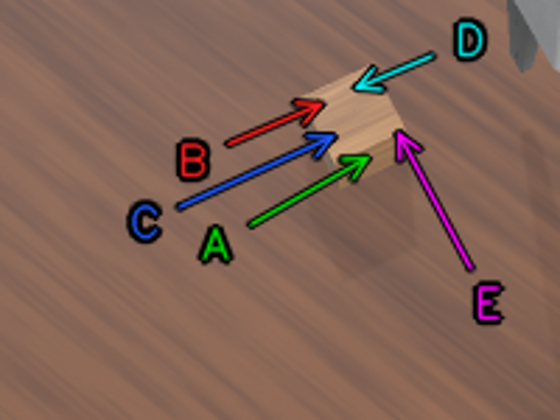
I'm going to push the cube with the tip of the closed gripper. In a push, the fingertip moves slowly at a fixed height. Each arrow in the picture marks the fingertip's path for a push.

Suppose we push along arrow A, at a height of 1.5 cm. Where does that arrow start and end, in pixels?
From (250, 224) to (366, 158)

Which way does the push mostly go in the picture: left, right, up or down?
right

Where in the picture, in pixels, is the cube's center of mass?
(355, 127)

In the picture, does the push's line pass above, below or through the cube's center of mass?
Below it

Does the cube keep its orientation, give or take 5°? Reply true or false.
false
